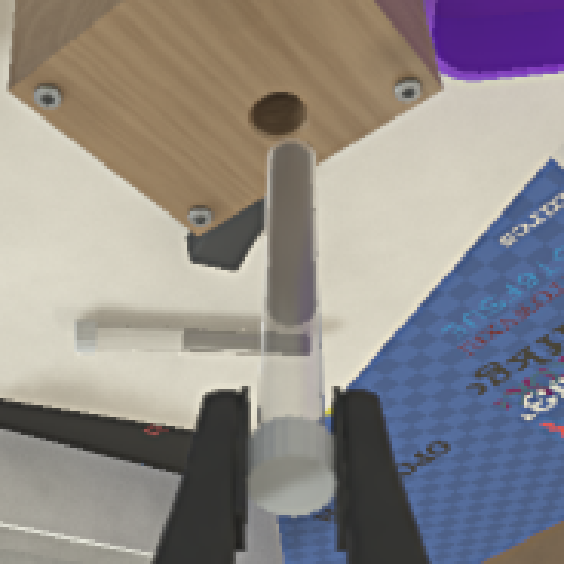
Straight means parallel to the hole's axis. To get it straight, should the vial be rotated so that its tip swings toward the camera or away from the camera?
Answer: Toward the camera
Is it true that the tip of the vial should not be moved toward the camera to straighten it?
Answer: No
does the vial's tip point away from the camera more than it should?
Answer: yes
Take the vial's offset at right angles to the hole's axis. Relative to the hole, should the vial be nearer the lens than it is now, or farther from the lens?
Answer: Farther
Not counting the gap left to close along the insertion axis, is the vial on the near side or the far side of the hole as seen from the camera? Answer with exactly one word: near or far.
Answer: near
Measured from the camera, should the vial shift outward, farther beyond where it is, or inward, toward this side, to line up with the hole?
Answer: Outward
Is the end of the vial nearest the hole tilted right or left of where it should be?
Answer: right
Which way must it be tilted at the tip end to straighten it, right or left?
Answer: left
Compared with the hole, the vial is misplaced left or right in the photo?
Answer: Right
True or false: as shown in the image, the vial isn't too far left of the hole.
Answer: True
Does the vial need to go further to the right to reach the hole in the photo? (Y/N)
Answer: N
